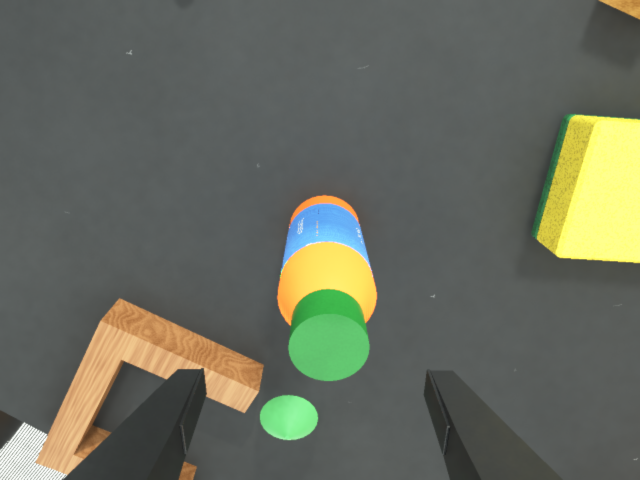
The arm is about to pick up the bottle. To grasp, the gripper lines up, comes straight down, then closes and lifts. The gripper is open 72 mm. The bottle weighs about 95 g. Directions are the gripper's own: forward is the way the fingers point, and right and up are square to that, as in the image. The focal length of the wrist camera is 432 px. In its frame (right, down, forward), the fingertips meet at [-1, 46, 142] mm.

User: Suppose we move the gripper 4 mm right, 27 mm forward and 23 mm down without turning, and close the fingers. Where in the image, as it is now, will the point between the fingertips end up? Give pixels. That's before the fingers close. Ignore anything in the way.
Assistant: [324, 380]

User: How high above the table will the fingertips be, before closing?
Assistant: 99 mm

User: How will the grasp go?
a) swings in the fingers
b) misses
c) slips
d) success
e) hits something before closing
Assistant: b

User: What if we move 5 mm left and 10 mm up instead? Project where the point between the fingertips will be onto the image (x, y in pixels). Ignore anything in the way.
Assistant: [300, 355]

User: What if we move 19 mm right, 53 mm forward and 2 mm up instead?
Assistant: [358, 295]

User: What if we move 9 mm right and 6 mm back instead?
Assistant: [343, 394]

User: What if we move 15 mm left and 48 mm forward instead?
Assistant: [280, 304]
